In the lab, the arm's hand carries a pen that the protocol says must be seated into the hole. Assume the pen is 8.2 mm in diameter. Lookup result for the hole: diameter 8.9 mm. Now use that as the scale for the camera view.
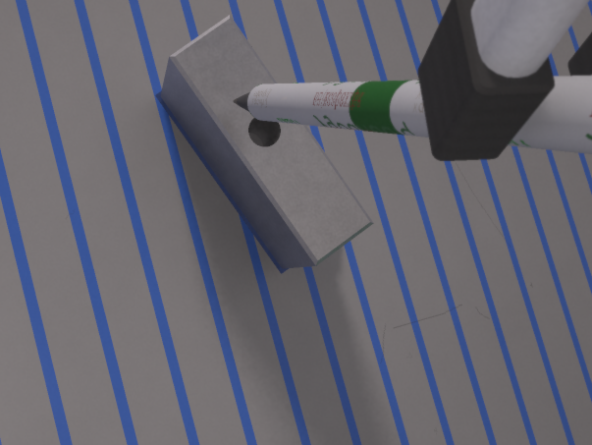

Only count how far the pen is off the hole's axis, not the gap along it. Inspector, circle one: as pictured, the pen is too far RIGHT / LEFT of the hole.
Left

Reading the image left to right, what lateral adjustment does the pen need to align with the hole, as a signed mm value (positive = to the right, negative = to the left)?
+9.4 mm

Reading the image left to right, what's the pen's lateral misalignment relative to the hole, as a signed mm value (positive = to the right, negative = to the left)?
-9.4 mm

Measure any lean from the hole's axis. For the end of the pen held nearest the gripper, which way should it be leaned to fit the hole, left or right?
left

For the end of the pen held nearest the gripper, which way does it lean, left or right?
right

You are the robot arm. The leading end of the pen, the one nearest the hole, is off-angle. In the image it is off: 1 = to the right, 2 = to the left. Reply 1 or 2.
2

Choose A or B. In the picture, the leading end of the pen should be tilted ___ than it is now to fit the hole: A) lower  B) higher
A

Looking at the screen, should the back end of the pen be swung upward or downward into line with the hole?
upward

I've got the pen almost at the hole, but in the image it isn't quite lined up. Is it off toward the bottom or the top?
top

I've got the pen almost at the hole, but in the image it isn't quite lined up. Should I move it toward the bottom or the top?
bottom
